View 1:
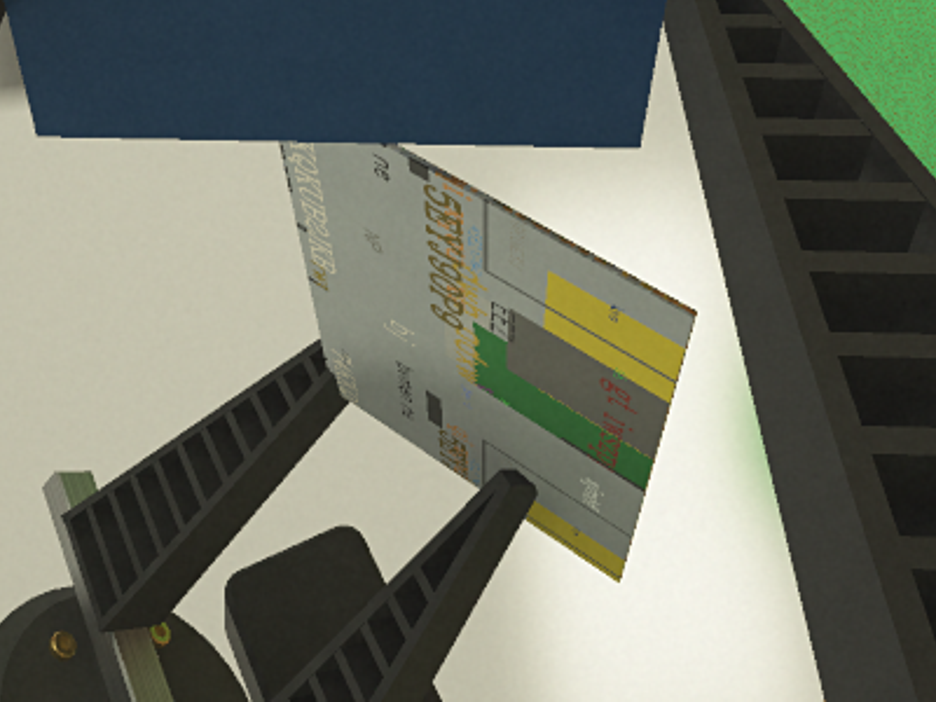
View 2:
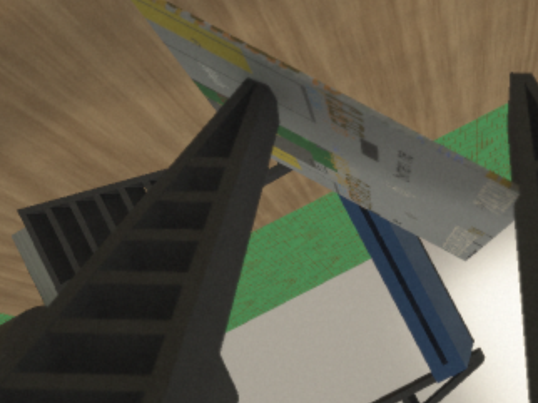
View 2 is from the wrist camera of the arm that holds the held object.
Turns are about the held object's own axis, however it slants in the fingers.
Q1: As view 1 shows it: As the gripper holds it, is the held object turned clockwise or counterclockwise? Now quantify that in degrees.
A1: 27° counterclockwise

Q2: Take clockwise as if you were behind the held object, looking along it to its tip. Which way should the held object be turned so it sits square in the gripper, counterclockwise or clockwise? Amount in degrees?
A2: 27° counterclockwise

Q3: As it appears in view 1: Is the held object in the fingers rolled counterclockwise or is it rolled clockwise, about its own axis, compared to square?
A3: Counterclockwise
